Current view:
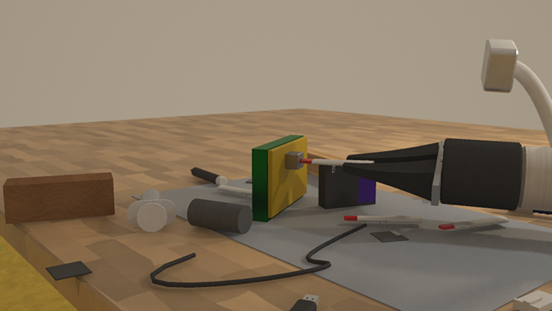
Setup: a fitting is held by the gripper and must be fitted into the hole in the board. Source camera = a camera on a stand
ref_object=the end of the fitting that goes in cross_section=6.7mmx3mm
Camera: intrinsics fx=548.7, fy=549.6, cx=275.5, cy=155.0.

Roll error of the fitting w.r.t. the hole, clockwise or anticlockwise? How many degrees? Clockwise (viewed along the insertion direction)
Hard to tell from this view: probably between 8 degrees clockwise and 61 degrees anticlockwise. I'd look again from closer, or from another side.
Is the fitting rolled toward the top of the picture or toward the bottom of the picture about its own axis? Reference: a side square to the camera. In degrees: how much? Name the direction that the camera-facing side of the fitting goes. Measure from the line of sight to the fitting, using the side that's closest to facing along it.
Hard to tell from this view: somewhere between 5 degrees up and 64 degrees down. A closer look or another angle would help.
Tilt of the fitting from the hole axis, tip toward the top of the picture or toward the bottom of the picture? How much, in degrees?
1 degree down
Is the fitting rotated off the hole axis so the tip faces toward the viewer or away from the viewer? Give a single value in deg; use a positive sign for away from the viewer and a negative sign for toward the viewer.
+2
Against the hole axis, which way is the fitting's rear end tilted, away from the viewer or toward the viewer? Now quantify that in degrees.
2 degrees toward
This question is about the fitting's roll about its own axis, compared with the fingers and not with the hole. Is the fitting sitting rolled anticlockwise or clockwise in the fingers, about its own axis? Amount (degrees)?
Can't tell exactly from this view: probably between 32 degrees clockwise and 37 degrees anticlockwise. I'd look again from closer, or from another side.
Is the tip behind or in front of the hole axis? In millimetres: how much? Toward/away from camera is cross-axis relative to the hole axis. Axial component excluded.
Hard to tell from this view: probably between 4 mm in front and 10 mm behind. A closer look or another angle would help.
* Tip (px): (301, 160)
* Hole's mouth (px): (300, 160)
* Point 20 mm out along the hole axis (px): (320, 162)
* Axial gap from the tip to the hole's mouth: 1 mm
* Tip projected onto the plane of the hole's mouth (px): (300, 160)
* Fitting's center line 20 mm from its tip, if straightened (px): (320, 162)
